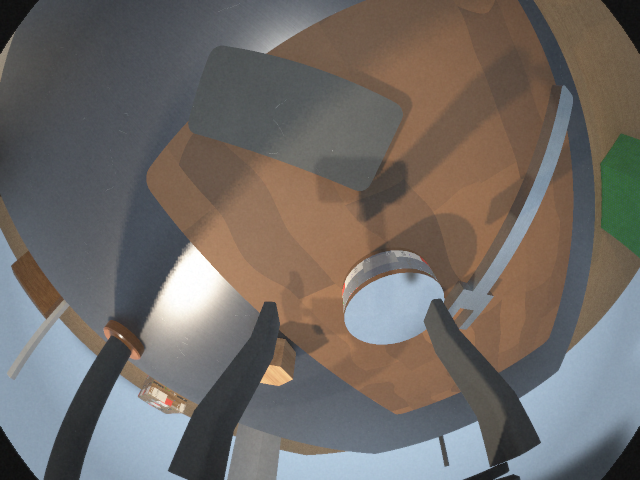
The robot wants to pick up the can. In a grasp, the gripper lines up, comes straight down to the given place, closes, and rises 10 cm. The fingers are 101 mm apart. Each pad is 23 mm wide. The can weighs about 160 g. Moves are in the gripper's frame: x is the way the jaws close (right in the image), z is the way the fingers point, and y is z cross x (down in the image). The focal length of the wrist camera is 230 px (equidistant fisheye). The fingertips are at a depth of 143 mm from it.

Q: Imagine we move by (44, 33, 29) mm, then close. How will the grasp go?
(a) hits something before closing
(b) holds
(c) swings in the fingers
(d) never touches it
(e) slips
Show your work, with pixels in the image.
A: Open fingertips: (340, 315) and (449, 309)
Their height above the table: 28 mm
Way in: clear.
The fingers overlap it by 7 mm from their tips.
Width at the pads: 85 mm
Once gripped, the pads press on it head-on.
Weight: about 160 g
Center of mass: (391, 299), 8 mm horizontally from the middle of where it's gripped
The pads can hold that.
Answer: b

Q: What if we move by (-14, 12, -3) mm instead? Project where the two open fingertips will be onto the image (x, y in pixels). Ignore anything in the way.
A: (260, 327) and (406, 327)

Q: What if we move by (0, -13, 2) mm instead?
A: (276, 297) and (431, 295)
